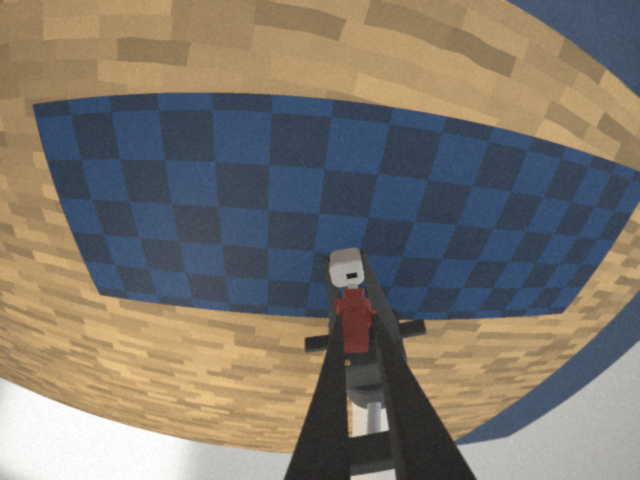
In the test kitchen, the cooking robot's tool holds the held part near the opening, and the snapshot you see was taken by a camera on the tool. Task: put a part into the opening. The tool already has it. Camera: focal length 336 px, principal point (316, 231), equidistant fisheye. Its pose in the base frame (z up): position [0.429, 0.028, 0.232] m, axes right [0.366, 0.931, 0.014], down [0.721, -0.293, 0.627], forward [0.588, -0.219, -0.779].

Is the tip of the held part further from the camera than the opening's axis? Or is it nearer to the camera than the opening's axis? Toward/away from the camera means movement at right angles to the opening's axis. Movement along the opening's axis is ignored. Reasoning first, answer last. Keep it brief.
Tip at (352, 285), opening at (351, 275)
Gap along the axis ≈ 9.3 mm
Pushed straight in, it lands at (352, 278)
Its miss has a component of 2.3 px further from the camera
Scale that way ≈ 1.45 px/mm
Offset = 2.3 / 1.45 = 1.6 mm
Answer: Further
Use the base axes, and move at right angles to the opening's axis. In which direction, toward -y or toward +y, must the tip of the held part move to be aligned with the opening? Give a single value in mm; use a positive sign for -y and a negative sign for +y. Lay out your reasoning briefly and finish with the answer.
Move to the right ≈ -0.1 mm, along [0.26, 0.97, 0.05]
Move further from the camera ≈ -1.5 mm, along [0.92, -0.26, 0.30]
y: -0.1 × 0.97 + -1.5 × -0.26 = 0.3 mm
Answer: -0.3
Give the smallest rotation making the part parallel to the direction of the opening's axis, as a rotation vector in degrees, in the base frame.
[0, 0, 0]
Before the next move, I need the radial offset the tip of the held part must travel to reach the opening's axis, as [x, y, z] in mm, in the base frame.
[-1.5, 0.3, -0.5]
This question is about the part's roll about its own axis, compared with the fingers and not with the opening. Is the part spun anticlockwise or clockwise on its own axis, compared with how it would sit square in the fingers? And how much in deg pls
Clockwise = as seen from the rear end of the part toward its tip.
Hard to tell from this view: probably between 15° clockwise and 13° anticlockwise. A closer look or another angle would help.
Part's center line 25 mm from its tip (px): (354, 310)
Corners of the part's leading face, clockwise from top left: (347, 283), (357, 283), (357, 288), (347, 288)
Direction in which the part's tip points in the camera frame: [0.07, -0.37, 0.93]
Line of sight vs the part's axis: 31°
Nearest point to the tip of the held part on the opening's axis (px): (352, 283)
